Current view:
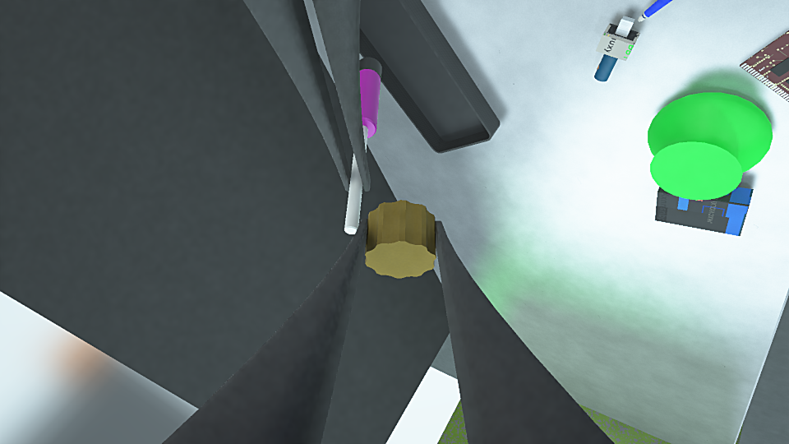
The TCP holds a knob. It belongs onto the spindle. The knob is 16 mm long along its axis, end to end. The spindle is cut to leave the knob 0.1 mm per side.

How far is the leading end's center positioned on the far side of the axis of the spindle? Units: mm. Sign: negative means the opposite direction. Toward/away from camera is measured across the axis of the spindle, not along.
-11.5
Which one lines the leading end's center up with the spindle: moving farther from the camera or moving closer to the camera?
farther
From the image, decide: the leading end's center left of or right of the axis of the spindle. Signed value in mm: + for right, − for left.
+17.9
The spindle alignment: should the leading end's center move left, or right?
left
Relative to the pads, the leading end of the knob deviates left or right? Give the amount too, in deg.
0 deg
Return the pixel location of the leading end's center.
(401, 221)
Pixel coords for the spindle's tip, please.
(351, 231)
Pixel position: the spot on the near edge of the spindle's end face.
(351, 227)
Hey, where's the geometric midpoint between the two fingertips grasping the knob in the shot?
(401, 225)
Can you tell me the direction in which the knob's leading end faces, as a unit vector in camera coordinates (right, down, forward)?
[0.03, -0.81, 0.58]
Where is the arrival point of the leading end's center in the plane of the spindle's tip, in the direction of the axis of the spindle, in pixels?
(401, 216)
